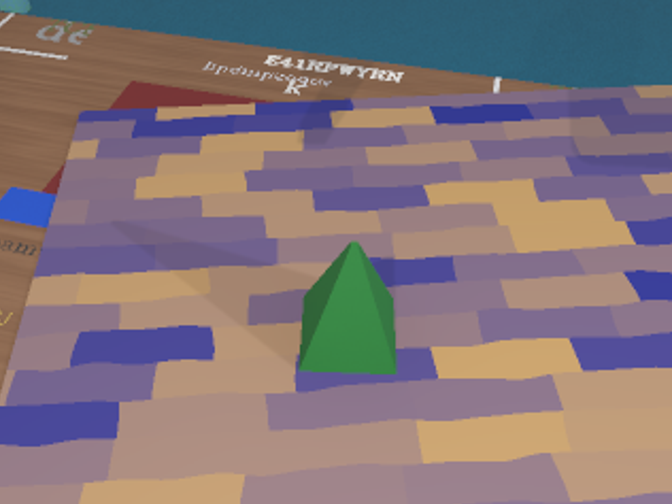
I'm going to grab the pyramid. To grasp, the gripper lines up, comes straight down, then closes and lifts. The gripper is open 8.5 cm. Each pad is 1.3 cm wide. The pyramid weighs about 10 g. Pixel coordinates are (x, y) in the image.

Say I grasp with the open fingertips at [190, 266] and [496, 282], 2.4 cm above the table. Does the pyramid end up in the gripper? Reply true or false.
true
